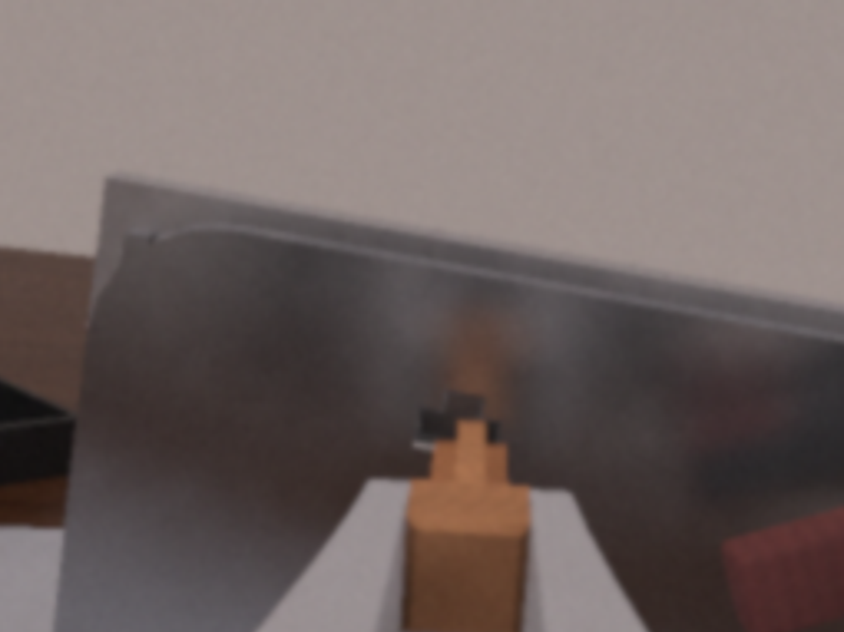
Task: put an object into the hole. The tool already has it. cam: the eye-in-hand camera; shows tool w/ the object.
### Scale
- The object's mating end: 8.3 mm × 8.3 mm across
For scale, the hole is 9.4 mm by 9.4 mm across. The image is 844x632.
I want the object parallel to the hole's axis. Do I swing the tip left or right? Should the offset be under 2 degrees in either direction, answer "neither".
neither
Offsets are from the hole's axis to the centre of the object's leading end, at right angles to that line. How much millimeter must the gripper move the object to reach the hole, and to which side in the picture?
1.6 mm to the left
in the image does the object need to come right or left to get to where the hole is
left
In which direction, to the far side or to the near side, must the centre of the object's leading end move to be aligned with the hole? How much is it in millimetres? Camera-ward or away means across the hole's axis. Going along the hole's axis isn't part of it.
Near side, 1.5 mm
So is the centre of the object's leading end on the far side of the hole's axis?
Yes
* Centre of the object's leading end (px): (469, 455)
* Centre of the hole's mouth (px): (457, 433)
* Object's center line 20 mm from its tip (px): (467, 509)
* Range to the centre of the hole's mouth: 18.8 cm
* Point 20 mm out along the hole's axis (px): (452, 483)
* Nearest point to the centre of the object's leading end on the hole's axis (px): (457, 442)
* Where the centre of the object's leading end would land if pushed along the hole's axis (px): (470, 446)
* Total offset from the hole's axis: 2.2 mm
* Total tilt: 1 degree
